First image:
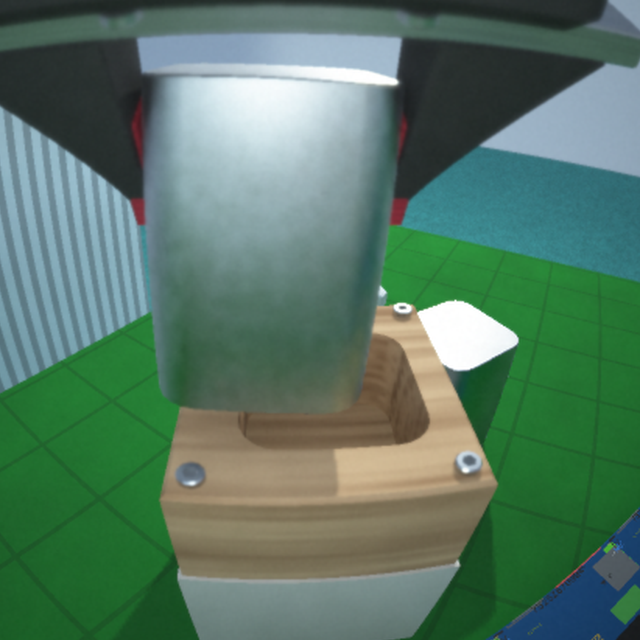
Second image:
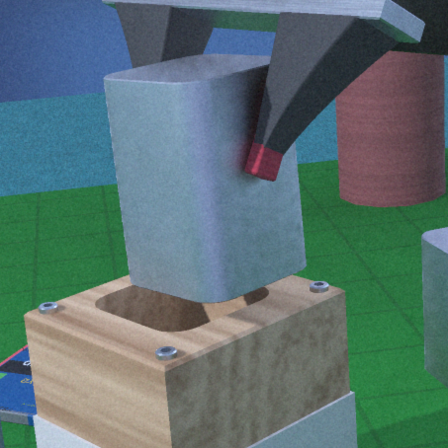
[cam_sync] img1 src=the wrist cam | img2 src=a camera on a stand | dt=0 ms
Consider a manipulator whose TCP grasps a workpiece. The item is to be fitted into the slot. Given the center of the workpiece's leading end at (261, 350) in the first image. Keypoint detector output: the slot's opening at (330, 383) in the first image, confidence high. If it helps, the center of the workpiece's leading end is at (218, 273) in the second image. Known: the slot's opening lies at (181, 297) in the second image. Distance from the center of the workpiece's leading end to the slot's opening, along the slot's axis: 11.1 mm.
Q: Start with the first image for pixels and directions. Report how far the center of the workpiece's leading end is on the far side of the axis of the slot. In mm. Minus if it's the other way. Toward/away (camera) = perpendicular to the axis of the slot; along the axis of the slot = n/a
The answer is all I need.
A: -2.2
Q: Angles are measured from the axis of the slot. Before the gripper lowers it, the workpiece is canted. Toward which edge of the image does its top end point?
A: Right
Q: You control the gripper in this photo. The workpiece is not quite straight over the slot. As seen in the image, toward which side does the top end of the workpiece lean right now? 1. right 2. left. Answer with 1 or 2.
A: 1
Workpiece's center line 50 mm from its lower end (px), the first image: (270, 128)
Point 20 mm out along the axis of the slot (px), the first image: (336, 314)
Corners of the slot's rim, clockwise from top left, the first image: (245, 334), (396, 331), (438, 440), (235, 449)
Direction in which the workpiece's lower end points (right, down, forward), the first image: [-0.04, 0.94, 0.34]
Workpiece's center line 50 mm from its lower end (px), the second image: (199, 105)
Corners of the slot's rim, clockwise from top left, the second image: (83, 303), (188, 264), (281, 291), (174, 337)
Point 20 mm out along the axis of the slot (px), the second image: (176, 235)
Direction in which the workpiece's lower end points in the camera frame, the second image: [0.10, 0.96, 0.27]
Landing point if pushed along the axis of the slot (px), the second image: (221, 308)
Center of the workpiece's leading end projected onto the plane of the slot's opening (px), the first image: (261, 387)
